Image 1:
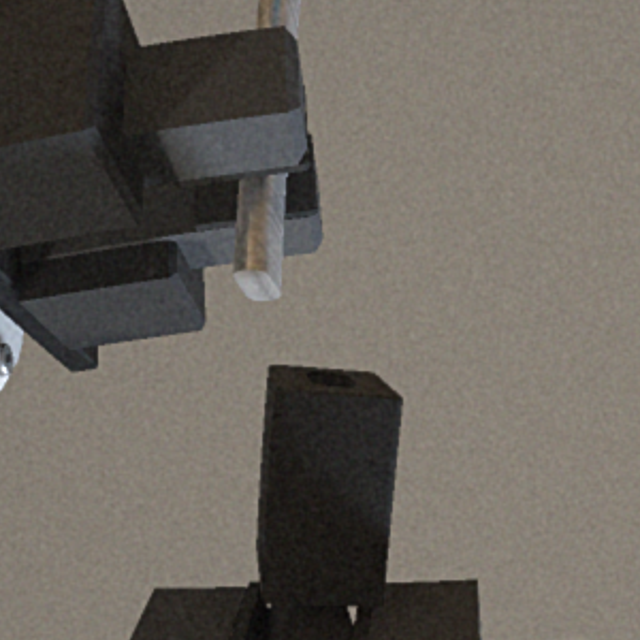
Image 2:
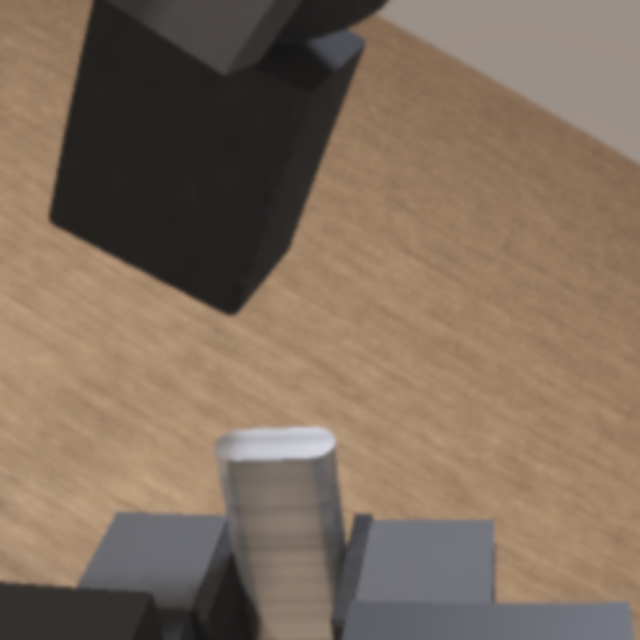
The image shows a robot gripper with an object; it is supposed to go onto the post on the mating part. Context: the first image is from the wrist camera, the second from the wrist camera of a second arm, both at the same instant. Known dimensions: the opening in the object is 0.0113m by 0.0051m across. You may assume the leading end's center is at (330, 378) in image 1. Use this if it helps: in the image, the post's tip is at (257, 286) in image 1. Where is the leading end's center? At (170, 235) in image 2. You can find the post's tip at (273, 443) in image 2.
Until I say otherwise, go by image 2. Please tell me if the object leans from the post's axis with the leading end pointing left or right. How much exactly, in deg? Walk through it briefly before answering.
Leading end at (170, 235)
10 mm back along its center line: (195, 144)
If it were straight, that would be at (156, 130)
The difference has a component of 38.0 px right
At about 11.58 px/mm, that's 38.0 / 11.58 = 3.3 mm
Its tail end leans asin(3.3 / 10) = 19° that way, so its leading end points left
Final answer: 19 deg left
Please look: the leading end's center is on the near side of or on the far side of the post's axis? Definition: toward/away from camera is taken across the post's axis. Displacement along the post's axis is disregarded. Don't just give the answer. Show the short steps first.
Image 2: leading end at (170, 235), post at (273, 443)
Image 1: leading end at (330, 378), post at (257, 286)
Let g be the gap along the axis, d the offset away from image 2's camera, and s the offset to the right in image 2
s ≈ -6.4 mm
In image 2 it looks 19.6 mm out along the axis: 0.81 g + 0.58 d + 0.02 s = 19.6
In image 1 it looks 8.4 mm across the axis (right is positive): 0.89 d + 0.46 s = 8.4
Solving: g = 15.2 mm, d = 12.7 mm
Final answer: far side
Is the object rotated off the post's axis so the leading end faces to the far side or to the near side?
far side
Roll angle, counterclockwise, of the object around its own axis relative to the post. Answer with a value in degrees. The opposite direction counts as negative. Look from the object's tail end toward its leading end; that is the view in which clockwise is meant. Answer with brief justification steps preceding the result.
Across its leading end, its midline runs from (82, 190) to (264, 283)
Matched to the post, that would run from (69, 206) to (272, 265)
So it's rolled about 17° clockwise
Final answer: -17
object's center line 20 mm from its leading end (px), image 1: (316, 553)
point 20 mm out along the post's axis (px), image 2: (247, 234)
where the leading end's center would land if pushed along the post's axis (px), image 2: (193, 378)
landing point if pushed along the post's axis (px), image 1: (332, 251)
